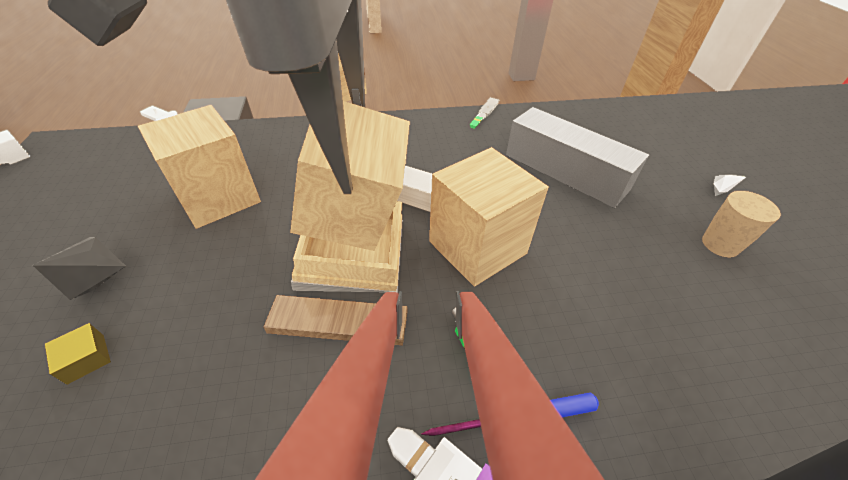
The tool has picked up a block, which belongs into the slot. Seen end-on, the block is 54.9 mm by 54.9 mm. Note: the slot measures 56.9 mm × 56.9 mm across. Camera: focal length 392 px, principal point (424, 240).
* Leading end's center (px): (340, 209)
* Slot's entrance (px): (352, 227)
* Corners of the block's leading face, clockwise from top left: (308, 170), (382, 189), (374, 251), (290, 232)
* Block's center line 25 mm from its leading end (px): (346, 186)
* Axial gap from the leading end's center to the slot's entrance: 17 mm
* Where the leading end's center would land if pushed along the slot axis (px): (340, 226)
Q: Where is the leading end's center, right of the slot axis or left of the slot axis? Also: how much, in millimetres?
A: 9 mm left
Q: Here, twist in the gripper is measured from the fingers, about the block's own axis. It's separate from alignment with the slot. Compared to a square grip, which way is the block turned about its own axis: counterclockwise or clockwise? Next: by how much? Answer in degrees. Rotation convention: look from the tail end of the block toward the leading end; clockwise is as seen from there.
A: 1° counterclockwise
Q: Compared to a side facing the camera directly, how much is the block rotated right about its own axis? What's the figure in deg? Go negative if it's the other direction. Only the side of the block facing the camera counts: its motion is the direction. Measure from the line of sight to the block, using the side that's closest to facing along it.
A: 2
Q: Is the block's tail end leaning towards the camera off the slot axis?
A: Yes
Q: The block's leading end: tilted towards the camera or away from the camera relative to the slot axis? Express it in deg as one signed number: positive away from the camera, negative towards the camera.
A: 10
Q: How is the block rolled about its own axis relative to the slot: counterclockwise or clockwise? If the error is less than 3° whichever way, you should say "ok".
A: ok
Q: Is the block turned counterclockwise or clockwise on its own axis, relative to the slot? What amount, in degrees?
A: 0°
